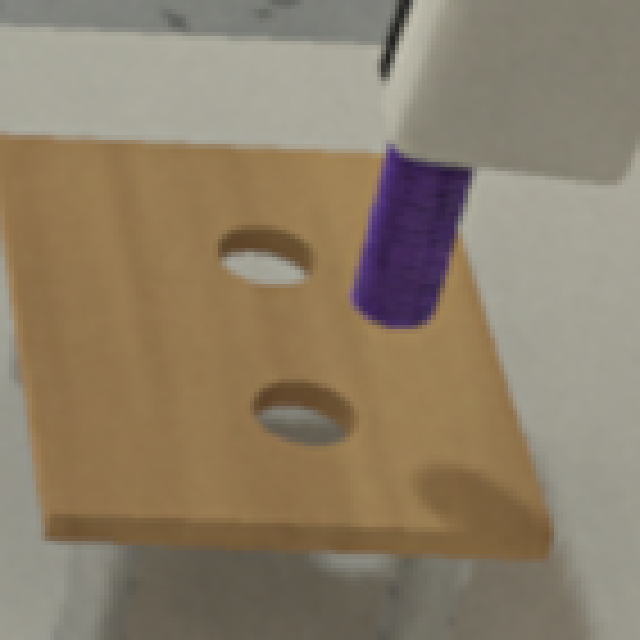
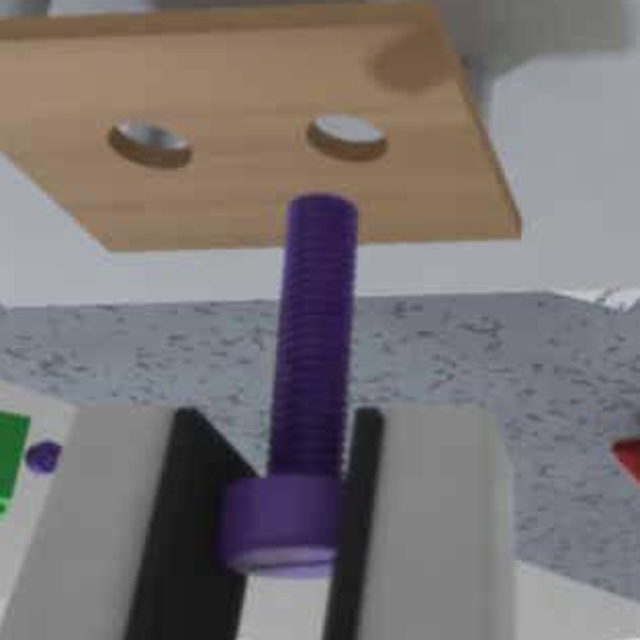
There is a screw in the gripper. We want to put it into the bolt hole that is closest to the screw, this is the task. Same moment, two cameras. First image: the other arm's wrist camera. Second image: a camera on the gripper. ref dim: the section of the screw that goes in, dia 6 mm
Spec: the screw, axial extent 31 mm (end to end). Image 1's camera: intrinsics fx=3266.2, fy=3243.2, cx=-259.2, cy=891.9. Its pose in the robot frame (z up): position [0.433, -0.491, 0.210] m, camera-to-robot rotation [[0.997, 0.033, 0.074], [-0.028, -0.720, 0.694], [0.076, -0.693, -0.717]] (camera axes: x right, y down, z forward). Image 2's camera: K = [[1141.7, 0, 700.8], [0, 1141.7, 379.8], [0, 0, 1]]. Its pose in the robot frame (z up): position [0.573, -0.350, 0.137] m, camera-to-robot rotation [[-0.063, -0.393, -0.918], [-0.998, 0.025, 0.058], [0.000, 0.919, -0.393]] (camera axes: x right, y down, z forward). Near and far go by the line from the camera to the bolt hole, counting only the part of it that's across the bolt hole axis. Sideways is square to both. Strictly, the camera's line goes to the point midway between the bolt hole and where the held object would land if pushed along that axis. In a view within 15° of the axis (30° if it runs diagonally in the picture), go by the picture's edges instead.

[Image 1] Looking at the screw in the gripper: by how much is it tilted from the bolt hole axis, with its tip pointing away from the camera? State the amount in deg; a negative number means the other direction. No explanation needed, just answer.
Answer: 4

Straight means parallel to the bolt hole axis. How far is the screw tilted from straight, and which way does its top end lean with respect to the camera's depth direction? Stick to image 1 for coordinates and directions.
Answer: 4 degrees, top end toward the camera

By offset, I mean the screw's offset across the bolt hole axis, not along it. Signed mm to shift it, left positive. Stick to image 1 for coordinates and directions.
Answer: 4 mm

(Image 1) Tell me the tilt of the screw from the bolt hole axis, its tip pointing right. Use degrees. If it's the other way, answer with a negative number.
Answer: 0
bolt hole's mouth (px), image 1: [305, 412]
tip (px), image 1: [393, 303]
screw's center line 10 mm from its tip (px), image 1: [424, 181]
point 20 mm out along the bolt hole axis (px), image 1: [367, 166]
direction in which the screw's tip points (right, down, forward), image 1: [-0.05, 0.65, 0.76]
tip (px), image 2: [324, 209]
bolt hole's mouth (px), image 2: [347, 139]
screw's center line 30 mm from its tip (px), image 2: [299, 553]
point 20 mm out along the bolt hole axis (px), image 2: [319, 336]
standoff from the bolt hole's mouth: 10 mm
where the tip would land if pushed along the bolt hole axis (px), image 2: [338, 114]
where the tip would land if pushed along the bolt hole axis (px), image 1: [361, 420]

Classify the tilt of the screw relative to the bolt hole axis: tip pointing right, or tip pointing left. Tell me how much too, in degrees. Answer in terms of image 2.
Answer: left, 4°

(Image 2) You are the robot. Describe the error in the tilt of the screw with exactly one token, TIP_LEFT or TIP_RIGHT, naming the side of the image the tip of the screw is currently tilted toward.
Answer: TIP_LEFT

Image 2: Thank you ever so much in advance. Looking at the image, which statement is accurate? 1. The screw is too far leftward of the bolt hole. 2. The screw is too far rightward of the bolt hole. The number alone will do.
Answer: 1
